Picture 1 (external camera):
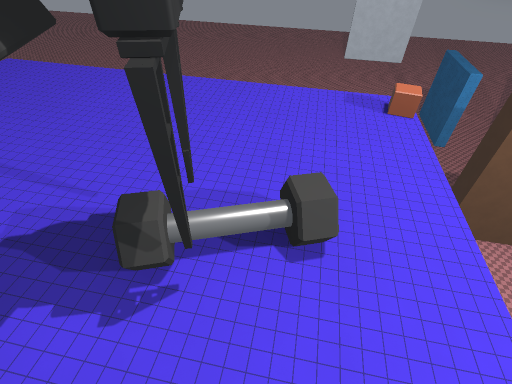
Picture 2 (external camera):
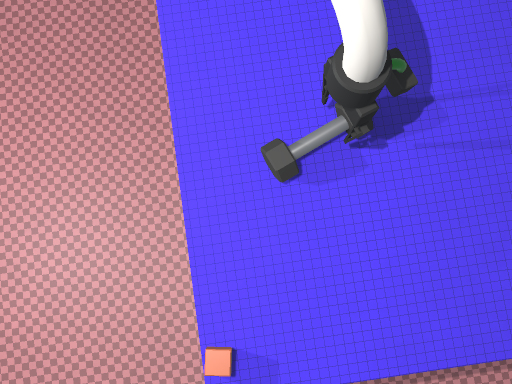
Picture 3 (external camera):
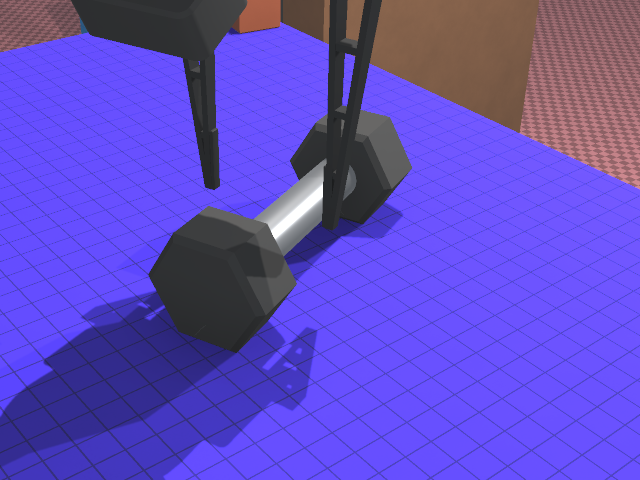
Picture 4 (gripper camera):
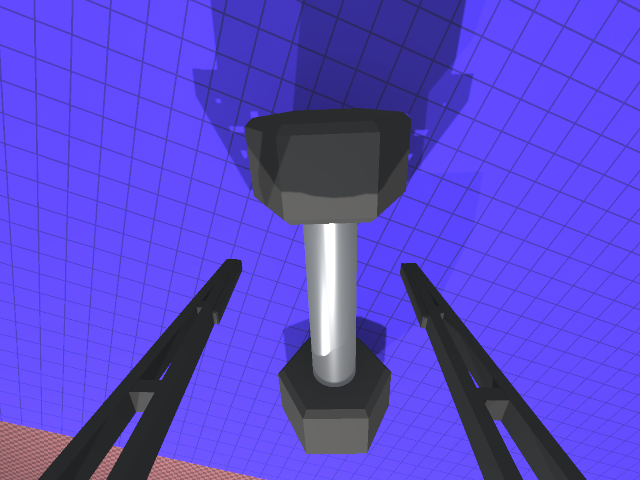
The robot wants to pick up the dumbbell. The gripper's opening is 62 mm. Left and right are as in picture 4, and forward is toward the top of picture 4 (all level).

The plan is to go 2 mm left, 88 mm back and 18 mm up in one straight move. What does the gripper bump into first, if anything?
Nothing
